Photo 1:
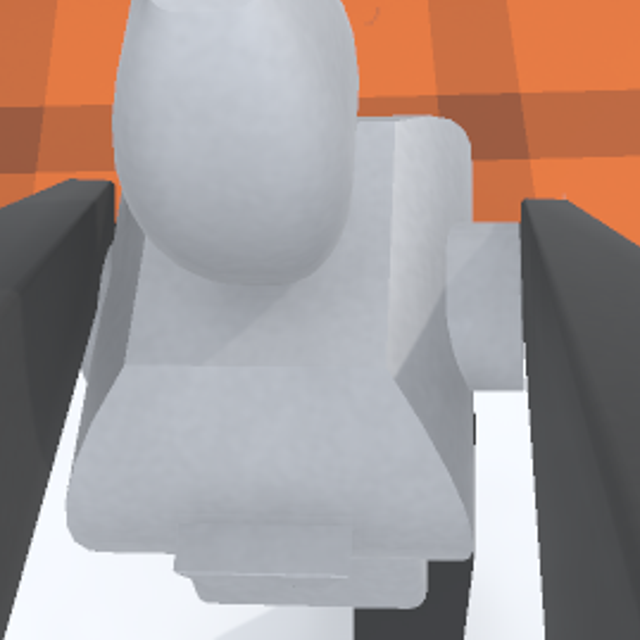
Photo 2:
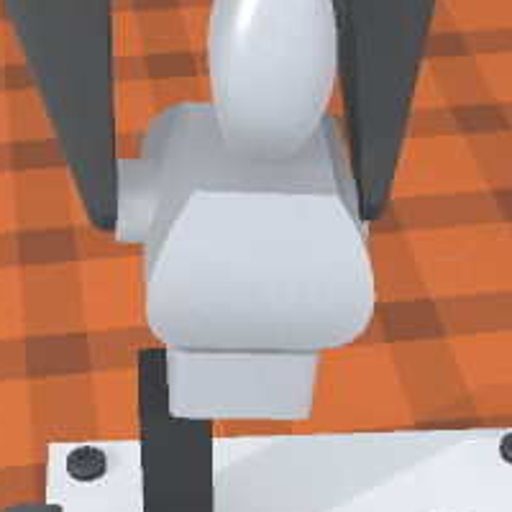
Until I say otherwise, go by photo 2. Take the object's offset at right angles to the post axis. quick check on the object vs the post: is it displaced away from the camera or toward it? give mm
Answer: away from the camera, 1.1 mm

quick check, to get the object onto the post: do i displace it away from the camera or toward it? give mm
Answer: toward the camera, 1.1 mm

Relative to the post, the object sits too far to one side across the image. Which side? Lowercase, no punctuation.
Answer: right

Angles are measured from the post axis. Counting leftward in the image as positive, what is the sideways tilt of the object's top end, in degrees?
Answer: -5°

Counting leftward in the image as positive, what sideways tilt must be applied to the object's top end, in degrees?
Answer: 5°

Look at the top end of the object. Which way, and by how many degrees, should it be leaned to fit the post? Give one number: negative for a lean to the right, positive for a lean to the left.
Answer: +5°
